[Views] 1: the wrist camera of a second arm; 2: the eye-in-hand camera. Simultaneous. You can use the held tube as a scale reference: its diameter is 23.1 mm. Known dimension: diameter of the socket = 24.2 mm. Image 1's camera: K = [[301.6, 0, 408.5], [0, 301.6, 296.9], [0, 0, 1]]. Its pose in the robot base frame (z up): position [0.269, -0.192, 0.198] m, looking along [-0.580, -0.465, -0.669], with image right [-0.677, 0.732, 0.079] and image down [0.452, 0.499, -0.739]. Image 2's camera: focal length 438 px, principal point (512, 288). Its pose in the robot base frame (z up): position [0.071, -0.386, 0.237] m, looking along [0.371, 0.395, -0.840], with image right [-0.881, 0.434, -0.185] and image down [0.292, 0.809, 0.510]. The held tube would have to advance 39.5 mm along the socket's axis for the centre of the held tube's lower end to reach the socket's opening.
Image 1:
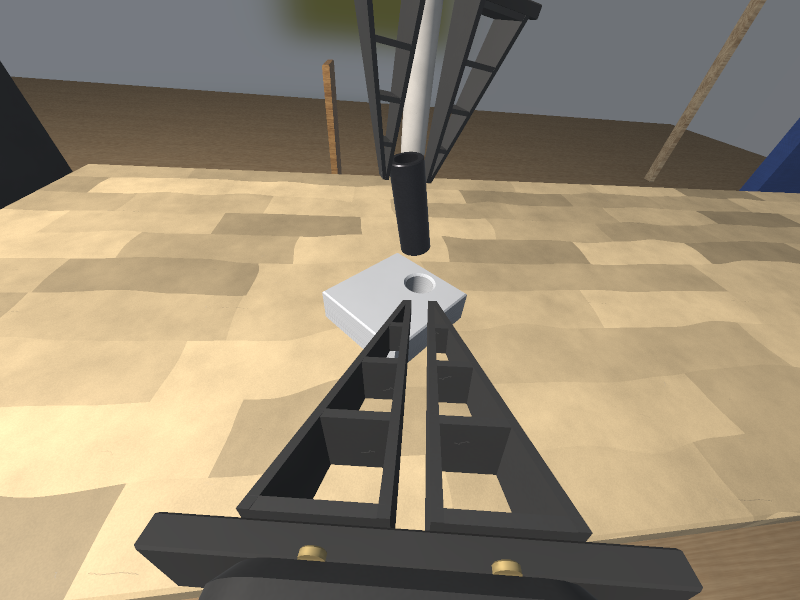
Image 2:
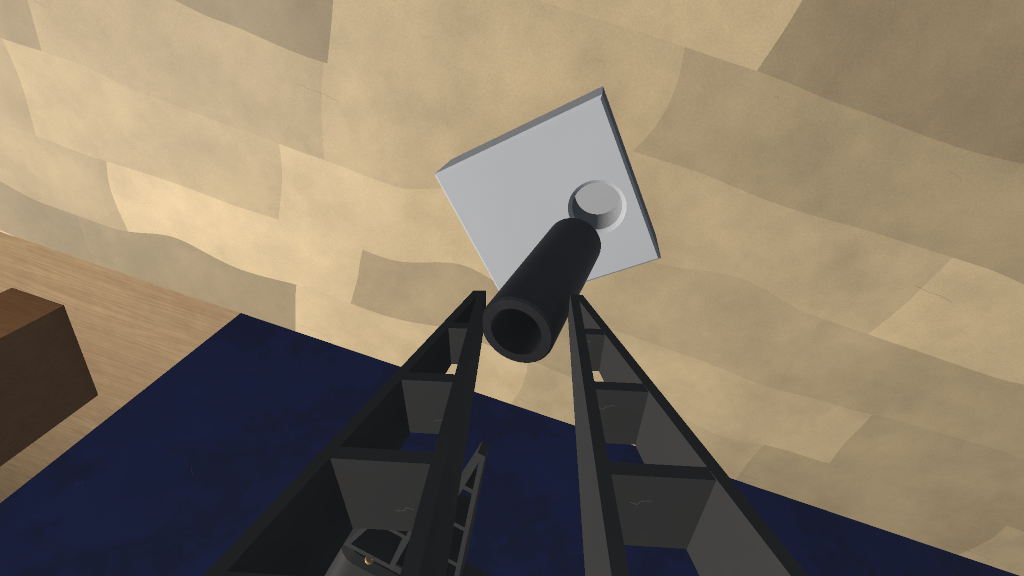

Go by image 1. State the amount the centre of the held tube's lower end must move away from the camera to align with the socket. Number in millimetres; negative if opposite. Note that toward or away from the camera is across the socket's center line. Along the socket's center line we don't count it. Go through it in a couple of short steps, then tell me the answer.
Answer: Image 1: tip at (415, 246), socket at (419, 282)
Image 2: tip at (573, 244), socket at (596, 208)
Let g be the gap along the axis, d the offset away from image 1's camera, and s the offset to the right in image 1
s ≈ -7.0 mm
In image 1 it looks 27.4 mm out along the axis: 0.78 g + 0.63 d + 0.01 s = 27.4
In image 2 it looks 15.0 mm out along the axis: 0.35 g - 0.82 d + 0.45 s = 15.0
Solving: g = 39.5 mm, d = -5.3 mm
=> 5.3
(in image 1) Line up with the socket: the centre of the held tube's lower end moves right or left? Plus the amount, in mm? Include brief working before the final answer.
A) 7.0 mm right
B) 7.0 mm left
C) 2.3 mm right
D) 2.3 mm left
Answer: Tip at (415, 246), socket at (419, 282)
Gap along the axis ≈ 39.5 mm
Pushed straight in, it lands at (411, 285)
Its miss has a component of 8.0 px left
Scale that way ≈ 1.14 px/mm
Offset = 8.0 / 1.14 = 7.0 mm
=> A
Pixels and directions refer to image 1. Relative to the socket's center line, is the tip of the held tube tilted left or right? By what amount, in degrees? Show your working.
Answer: Tip at (415, 246)
50 mm back along its center line: (408, 185)
If it were straight, that would be at (422, 183)
The difference has a component of 13.2 px left
At about 1.5 px/mm, that's 13.2 / 1.5 = 8.8 mm
Its rear end leans asin(8.8 / 50) = 10° that way, so its tip points right
=> Right, 10 degrees
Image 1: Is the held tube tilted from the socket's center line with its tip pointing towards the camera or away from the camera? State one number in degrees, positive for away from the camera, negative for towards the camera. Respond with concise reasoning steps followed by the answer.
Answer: Tip at (415, 246)
50 mm back along its center line: (408, 185)
If it were straight, that would be at (422, 183)
The difference has a component of 1.8 px towards the camera
At about 0.59 px/mm, that's 1.8 / 0.59 = 3.1 mm
Its rear end leans asin(3.1 / 50) = 4° that way, so its tip points away from the camera
=> 4
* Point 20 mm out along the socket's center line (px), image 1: (422, 264)
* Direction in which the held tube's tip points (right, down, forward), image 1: [0.10, 0.71, 0.70]
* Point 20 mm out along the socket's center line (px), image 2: (595, 224)
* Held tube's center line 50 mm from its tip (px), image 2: (534, 303)
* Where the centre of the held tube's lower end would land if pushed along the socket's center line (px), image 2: (578, 210)
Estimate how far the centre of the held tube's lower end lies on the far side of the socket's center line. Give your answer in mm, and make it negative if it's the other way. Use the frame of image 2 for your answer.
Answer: 1.7
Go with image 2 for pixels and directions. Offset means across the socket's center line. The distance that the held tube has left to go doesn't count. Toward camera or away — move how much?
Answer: 1.7 mm toward the camera.
